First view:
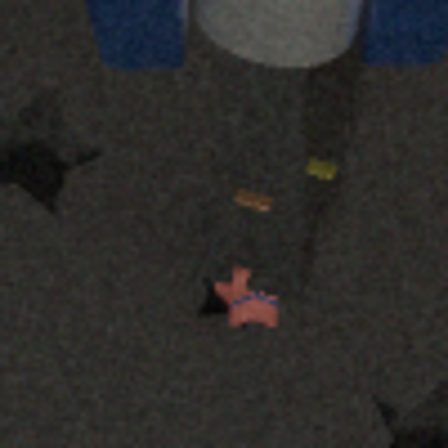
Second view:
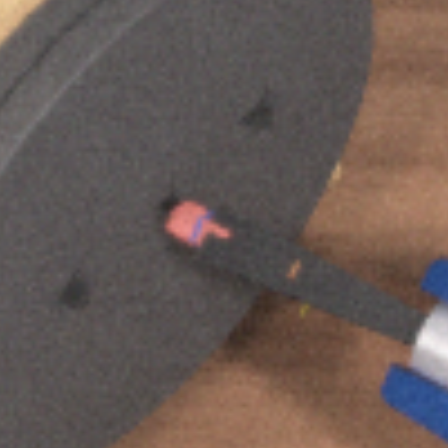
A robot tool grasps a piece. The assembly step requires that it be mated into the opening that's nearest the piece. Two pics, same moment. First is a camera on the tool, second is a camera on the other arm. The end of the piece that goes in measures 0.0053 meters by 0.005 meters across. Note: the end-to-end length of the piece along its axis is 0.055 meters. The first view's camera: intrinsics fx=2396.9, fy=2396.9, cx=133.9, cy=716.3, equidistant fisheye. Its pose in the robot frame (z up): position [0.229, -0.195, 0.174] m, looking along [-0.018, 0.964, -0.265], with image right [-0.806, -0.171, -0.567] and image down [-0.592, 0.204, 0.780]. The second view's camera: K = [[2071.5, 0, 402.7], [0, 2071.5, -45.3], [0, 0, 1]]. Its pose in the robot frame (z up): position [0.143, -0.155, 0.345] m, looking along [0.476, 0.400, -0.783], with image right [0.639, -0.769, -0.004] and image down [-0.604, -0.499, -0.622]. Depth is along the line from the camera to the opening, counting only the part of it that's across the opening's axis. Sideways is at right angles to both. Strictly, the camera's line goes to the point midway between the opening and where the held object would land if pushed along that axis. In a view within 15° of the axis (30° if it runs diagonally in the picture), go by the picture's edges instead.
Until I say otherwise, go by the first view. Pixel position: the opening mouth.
(232, 292)
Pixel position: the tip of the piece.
(251, 301)
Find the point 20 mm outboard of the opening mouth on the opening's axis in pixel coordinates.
(294, 183)
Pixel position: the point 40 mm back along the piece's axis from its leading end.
(274, 12)
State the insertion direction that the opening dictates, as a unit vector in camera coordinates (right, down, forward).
[-0.17, 0.20, 0.96]
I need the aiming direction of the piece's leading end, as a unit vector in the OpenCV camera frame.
[0.01, 0.27, 0.96]
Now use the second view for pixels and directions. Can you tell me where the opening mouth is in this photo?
(170, 201)
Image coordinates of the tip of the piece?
(176, 217)
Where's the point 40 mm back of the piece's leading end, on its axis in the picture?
(430, 335)
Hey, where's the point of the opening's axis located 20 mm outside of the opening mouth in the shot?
(276, 282)
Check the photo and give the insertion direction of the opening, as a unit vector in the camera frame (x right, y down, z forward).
[-0.77, -0.50, 0.40]
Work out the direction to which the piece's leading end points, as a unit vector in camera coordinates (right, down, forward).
[-0.87, -0.34, 0.35]
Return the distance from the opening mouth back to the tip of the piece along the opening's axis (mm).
3.0 mm
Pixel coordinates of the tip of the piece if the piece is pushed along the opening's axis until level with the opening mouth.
(160, 205)
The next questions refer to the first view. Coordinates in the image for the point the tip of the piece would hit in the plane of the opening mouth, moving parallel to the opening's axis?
(243, 316)
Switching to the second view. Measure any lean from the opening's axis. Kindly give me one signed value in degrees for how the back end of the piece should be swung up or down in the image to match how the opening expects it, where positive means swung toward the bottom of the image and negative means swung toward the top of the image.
+11°
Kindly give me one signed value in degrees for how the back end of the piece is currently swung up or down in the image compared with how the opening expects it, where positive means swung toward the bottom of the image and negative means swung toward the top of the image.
-11°
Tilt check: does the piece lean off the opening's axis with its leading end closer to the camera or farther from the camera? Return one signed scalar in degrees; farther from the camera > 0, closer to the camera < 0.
-1
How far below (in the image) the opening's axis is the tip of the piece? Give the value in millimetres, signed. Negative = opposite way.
1.2
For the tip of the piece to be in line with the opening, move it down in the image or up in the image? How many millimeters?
up, 1.2 mm
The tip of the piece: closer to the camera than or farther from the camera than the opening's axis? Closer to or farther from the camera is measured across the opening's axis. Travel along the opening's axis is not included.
closer
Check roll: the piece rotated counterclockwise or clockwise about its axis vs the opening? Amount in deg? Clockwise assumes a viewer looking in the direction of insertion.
counterclockwise, 18°
